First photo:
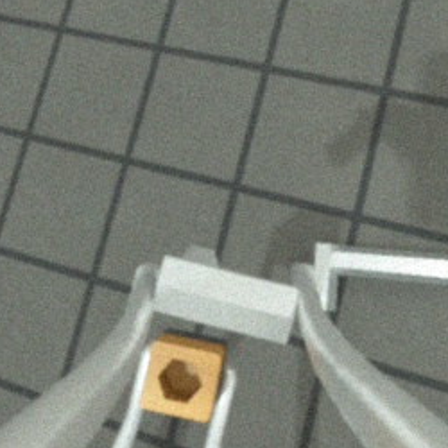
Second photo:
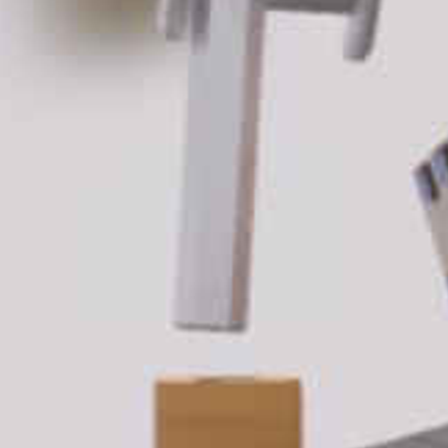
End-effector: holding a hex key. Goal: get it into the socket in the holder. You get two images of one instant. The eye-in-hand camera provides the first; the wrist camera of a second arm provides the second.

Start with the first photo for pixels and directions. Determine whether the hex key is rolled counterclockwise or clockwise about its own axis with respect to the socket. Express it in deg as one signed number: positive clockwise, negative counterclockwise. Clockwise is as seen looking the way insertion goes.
3
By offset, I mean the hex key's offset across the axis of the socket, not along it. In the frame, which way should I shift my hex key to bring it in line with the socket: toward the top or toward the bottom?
bottom
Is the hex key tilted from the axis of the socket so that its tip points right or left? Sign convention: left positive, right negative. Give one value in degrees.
4
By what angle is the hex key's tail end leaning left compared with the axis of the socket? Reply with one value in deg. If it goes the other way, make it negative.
-4
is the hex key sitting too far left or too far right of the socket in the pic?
too far right
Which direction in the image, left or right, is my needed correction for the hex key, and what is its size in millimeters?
Left, 4 mm
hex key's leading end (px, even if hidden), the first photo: [198, 266]
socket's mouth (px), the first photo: [179, 380]
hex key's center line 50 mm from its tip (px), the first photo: [188, 290]
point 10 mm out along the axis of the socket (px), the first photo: [173, 390]
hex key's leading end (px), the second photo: [209, 331]
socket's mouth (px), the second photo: [224, 378]
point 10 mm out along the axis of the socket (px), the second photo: [223, 286]
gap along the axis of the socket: 5 mm
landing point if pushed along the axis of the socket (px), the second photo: [210, 371]
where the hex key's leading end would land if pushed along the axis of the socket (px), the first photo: [201, 265]
